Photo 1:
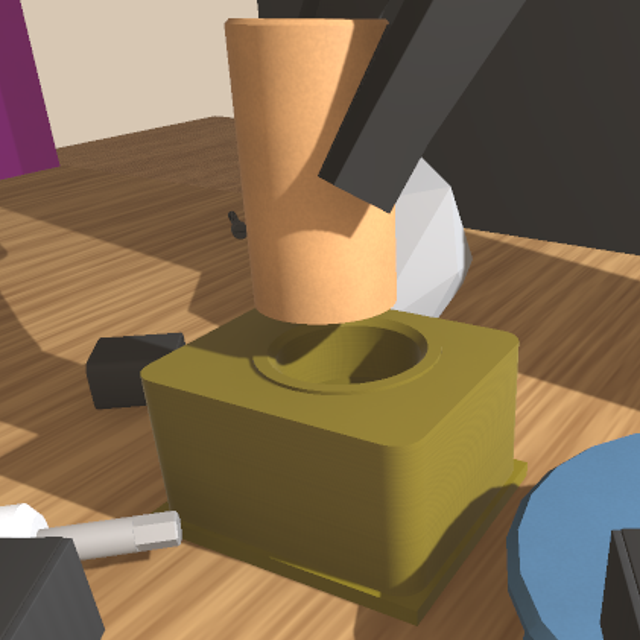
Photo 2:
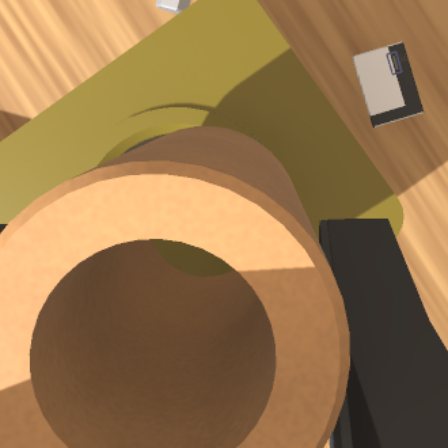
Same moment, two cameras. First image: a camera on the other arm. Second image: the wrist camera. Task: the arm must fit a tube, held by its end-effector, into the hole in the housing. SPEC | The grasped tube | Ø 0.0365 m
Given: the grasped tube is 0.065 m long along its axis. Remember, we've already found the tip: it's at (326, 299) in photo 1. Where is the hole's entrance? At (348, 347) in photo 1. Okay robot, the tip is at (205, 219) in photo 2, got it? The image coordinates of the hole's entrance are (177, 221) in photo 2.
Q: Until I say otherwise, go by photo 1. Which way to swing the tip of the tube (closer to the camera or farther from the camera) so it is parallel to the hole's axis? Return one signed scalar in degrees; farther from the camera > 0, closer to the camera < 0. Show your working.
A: If it were straight, the tube would be seen about 69° from end-on
It's seen about 71° from end-on
Its tail end leans 71 - 69 = 2° farther from the camera, so its tip points closer to the camera
So: 2
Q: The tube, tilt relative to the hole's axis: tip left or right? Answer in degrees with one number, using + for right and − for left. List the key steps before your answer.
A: Tip at (326, 299)
50 mm back along its center line: (313, 92)
If it were straight, that would be at (309, 93)
The difference has a component of 3.6 px right
At about 4.41 px/mm, that's 3.6 / 4.41 = 0.8 mm
Its tail end leans asin(0.8 / 50) = 1° that way, so its tip points left
So: -1
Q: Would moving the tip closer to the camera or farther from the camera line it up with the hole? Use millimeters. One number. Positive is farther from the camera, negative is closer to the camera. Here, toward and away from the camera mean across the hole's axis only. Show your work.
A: Photo 1: tip at (326, 299), hole at (348, 347)
Photo 2: tip at (205, 219), hole at (177, 221)
Let g be the gap along the axis, d the offset away from photo 1's camera, and s the offset to the right in photo 1
s ≈ -4.6 mm
In photo 1 it looks 12.8 mm out along the axis: 0.91 g + 0.42 d + 0.01 s = 12.8
In photo 2 it looks 3.8 mm across the axis (right is positive): 0.92 d + 0.39 s = 3.8
Solving: g = 11.3 mm, d = 6.1 mm
So: -6.1
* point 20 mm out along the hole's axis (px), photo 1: (343, 274)
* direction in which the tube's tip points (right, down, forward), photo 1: [-0.01, 0.89, 0.45]
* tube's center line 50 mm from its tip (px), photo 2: (174, 305)
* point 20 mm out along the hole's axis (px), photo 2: (160, 240)
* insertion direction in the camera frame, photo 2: [0.01, -0.01, 1.00]
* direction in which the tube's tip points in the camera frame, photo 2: [-0.03, -0.04, 1.00]
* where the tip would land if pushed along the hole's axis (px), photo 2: (211, 210)
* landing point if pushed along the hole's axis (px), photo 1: (329, 339)
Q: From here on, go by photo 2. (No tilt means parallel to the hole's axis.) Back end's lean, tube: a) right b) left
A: a
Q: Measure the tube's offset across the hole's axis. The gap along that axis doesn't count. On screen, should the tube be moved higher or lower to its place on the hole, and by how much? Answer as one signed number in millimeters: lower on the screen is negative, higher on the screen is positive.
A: -2.4 mm
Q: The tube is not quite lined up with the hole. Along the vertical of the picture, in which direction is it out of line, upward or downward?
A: Upward
